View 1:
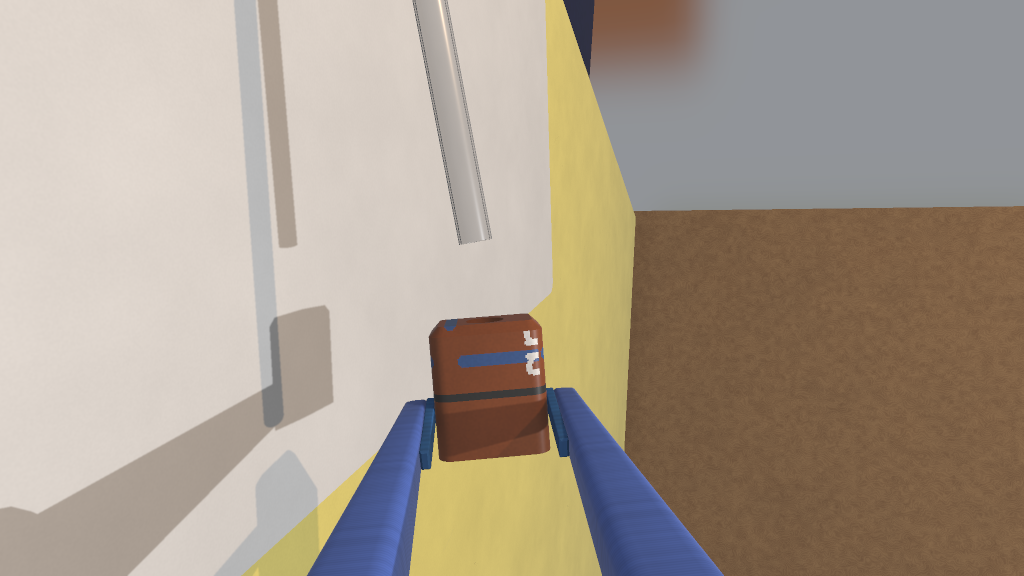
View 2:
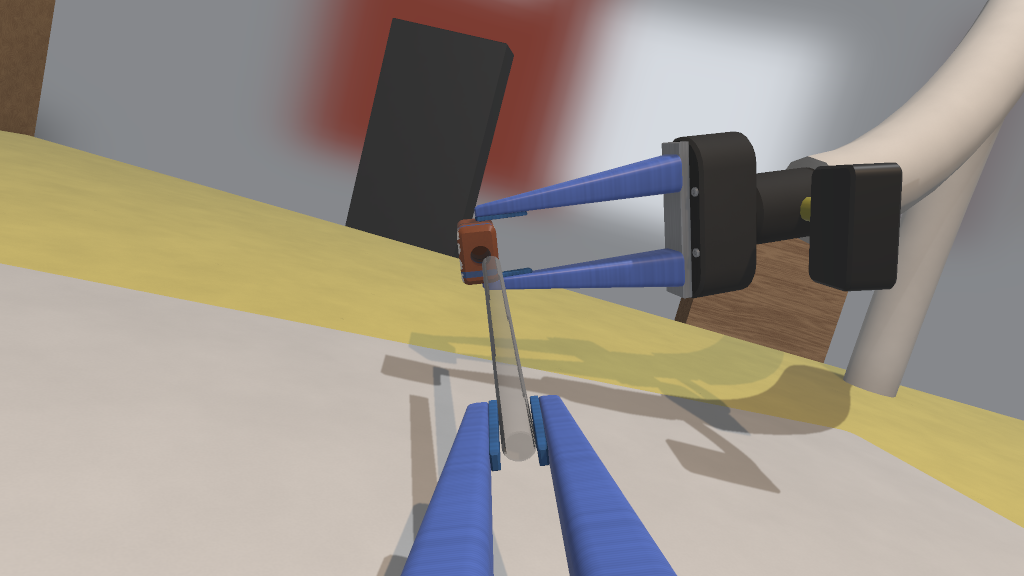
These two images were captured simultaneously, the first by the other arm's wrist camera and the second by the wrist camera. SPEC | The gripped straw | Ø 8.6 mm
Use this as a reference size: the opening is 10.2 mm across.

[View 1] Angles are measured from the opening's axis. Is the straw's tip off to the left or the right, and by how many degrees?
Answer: The right, 6.3°
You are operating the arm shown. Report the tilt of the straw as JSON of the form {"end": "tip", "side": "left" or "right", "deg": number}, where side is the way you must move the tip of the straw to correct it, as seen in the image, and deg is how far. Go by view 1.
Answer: {"end": "tip", "side": "left", "deg": 6.3}
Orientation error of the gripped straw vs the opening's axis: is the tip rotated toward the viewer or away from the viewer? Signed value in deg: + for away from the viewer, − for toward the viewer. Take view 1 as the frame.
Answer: -1.0
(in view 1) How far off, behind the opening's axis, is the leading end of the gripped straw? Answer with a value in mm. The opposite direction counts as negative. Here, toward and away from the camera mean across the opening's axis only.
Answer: -4.1
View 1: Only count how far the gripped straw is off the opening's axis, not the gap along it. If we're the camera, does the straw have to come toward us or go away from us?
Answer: away from us
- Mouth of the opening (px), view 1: (484, 320)
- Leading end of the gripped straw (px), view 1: (475, 241)
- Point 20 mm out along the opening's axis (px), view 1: (478, 244)
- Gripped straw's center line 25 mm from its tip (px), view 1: (457, 144)
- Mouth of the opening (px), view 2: (480, 256)
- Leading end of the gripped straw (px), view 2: (491, 264)
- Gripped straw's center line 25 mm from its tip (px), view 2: (494, 282)
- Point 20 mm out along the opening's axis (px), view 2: (482, 263)
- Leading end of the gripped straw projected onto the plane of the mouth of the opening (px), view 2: (489, 256)
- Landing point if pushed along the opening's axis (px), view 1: (481, 322)
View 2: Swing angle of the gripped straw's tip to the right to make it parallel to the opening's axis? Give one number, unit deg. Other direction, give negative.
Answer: -0.4
